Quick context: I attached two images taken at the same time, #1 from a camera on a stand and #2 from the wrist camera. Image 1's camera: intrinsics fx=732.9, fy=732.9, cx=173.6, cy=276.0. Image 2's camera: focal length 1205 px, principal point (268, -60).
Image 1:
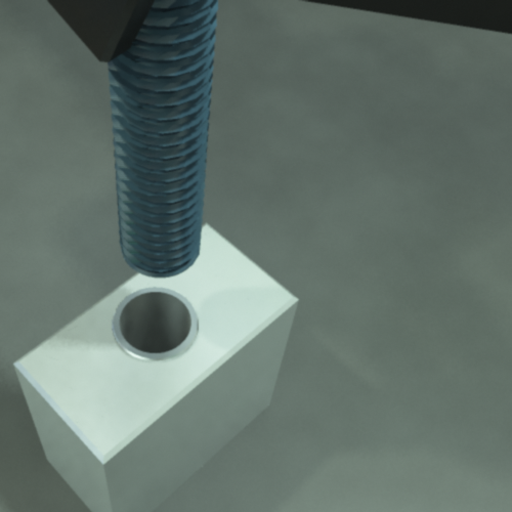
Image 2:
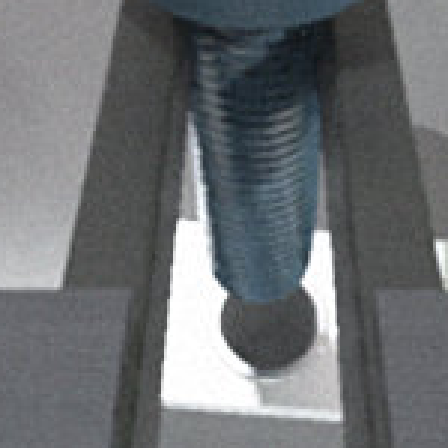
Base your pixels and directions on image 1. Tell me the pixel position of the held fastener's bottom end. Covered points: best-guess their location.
(160, 247)
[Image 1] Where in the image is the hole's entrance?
(155, 321)
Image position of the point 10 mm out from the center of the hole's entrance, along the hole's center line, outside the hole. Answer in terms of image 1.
(155, 302)
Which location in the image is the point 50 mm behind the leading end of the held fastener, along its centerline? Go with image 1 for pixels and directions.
(160, 88)
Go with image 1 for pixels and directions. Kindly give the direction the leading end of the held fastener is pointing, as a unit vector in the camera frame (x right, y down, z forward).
[-0.02, 0.57, 0.82]
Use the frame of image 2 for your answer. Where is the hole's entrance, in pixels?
(268, 319)
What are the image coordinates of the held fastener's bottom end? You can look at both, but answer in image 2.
(258, 252)
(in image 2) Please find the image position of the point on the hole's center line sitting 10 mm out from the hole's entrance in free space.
(268, 300)
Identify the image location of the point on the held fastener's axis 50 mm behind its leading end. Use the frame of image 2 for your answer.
(256, 112)
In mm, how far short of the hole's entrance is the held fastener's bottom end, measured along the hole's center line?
32.8 mm
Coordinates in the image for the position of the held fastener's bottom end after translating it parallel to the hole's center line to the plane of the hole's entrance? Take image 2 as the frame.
(257, 319)
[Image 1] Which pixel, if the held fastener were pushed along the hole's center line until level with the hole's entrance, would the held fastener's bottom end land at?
(160, 317)
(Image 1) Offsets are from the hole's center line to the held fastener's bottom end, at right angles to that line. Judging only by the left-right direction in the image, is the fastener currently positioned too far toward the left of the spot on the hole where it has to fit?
No
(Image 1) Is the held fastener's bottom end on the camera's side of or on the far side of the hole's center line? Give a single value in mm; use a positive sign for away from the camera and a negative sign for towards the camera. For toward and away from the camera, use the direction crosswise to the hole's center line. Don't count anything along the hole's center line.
1.4
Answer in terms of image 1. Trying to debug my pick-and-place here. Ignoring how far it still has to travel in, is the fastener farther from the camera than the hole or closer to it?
Farther
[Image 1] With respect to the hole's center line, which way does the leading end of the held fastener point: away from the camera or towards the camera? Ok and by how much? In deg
0°
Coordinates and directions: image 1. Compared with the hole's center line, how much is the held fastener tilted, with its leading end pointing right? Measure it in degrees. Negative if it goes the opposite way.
0
